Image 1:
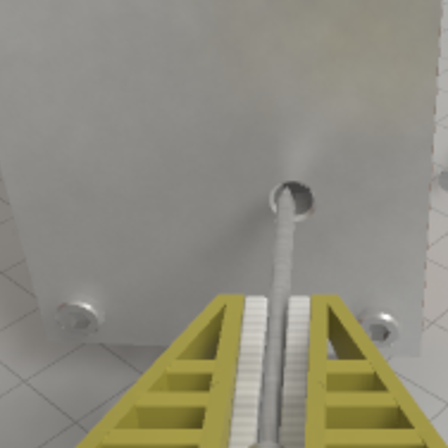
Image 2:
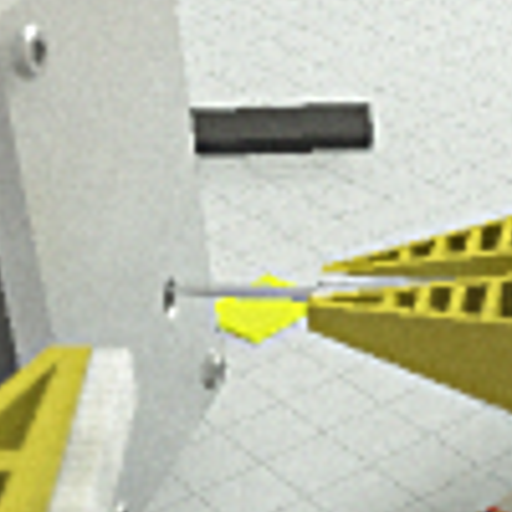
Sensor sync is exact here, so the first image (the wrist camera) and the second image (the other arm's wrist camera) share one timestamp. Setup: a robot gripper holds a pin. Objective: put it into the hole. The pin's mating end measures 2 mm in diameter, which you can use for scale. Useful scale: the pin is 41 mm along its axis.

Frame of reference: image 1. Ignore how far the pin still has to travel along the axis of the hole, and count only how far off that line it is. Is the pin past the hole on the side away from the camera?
No

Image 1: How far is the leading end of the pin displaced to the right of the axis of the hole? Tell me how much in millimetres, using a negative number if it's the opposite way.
-0.9

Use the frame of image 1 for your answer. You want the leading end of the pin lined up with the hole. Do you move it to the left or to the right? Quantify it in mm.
0.9 mm right
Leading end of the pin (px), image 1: (287, 188)
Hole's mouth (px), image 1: (293, 201)
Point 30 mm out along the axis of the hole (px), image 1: (256, 388)
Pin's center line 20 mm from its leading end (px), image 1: (278, 303)
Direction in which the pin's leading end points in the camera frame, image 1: [0.00, -0.65, 0.76]
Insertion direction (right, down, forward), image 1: [0.07, -0.64, 0.76]
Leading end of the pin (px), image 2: (170, 288)
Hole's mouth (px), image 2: (170, 299)
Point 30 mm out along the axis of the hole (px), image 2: (378, 316)
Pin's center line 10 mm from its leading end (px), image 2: (240, 291)
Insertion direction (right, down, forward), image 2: [-0.98, -0.08, 0.19]
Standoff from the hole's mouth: 0.5 mm
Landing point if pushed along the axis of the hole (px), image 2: (167, 287)
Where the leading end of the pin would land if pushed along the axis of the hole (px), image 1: (287, 185)

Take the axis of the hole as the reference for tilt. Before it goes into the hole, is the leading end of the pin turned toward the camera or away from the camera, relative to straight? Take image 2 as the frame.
toward

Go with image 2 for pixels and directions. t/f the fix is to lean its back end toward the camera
true
